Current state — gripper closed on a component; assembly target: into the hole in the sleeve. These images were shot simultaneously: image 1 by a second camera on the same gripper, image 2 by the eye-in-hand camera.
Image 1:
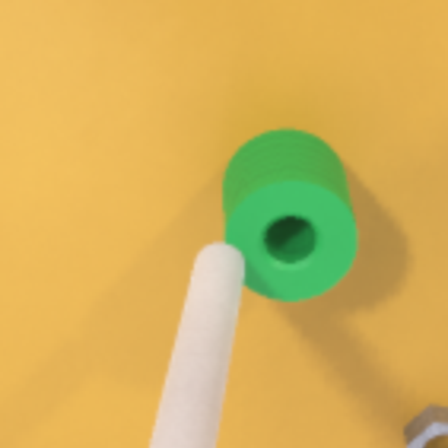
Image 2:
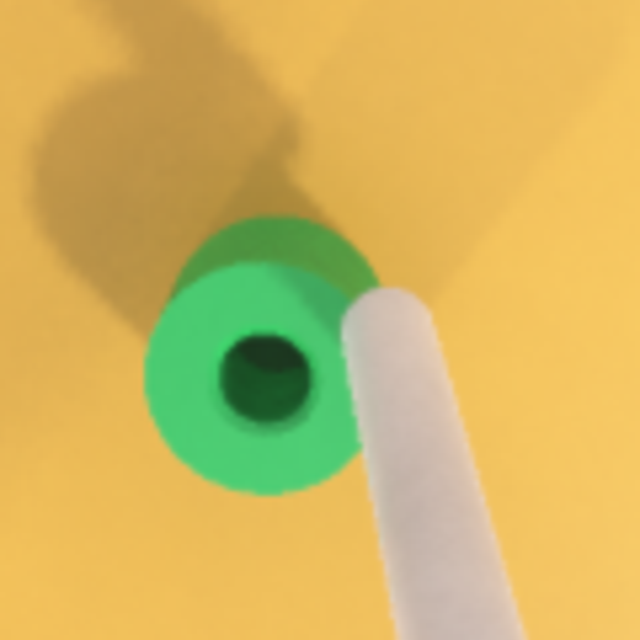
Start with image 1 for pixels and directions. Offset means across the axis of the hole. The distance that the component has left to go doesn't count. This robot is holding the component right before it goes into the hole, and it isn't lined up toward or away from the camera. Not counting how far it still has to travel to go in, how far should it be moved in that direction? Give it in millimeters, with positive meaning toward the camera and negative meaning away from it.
+3.3 mm
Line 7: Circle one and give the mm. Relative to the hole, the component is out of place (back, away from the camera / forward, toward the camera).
Back, away from the camera, 3.3 mm
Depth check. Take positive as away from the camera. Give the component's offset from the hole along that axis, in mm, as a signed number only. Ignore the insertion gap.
+3.3
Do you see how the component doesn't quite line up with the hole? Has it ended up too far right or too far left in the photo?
It's ended up too far left.
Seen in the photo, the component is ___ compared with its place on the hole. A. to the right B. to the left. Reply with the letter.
B
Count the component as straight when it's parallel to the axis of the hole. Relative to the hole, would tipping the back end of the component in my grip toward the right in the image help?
Yes
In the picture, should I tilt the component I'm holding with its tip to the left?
Yes
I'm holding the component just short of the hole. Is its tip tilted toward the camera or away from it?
Away from the camera.
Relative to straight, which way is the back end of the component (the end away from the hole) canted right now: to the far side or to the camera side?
Camera side
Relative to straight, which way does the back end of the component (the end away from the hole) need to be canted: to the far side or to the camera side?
Far side
